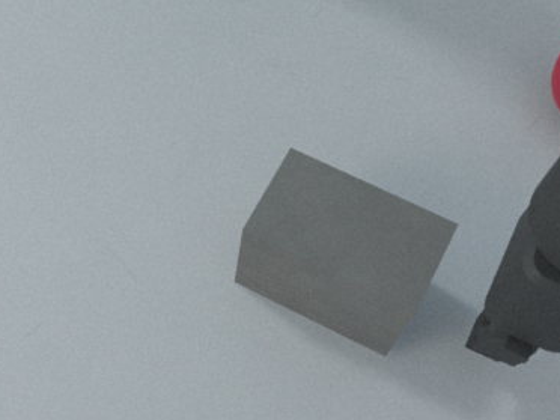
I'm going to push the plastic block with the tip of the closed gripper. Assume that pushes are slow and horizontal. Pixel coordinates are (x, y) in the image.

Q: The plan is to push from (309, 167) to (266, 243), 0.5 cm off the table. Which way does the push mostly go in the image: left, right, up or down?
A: down

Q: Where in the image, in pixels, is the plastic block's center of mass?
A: (339, 255)

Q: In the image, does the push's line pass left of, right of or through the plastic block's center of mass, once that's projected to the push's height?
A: Left of it

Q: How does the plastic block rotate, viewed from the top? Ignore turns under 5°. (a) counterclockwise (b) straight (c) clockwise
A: a
